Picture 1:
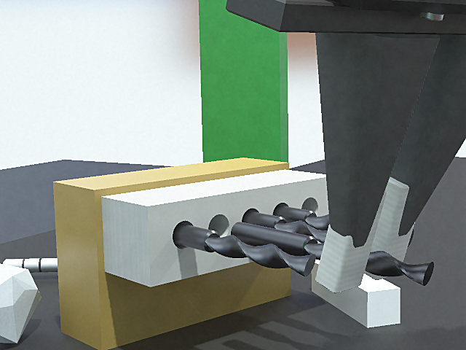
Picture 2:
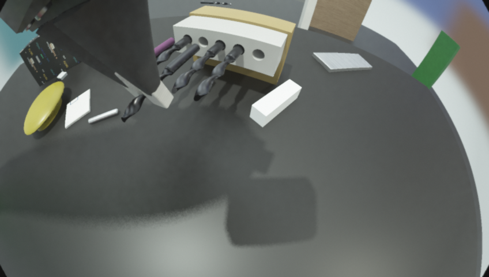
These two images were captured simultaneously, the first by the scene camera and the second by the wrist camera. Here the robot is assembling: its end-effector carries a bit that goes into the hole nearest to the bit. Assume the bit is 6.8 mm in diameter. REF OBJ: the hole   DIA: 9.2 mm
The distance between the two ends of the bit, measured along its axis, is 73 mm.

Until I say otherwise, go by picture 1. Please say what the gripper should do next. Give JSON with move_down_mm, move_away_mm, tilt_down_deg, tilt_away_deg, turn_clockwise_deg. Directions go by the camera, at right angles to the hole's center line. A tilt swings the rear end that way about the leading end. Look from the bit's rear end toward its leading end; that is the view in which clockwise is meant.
{"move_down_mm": 0.0, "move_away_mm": 0.0, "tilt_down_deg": 0, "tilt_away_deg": 0, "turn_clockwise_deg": 0}
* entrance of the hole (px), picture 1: (218, 227)
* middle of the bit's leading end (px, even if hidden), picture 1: (237, 231)
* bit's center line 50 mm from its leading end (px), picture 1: (357, 258)
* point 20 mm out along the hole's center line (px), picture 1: (260, 236)
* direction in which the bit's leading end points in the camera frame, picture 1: [-0.66, -0.09, 0.75]
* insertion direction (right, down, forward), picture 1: [-0.66, -0.09, 0.74]
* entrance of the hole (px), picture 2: (203, 41)
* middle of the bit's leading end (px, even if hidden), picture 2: (196, 47)
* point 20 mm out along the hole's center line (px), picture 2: (188, 54)
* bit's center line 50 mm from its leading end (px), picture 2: (149, 89)
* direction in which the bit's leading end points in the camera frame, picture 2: [0.36, -0.78, 0.52]
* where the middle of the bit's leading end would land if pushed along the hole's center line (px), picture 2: (203, 42)
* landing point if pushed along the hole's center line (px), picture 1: (218, 227)
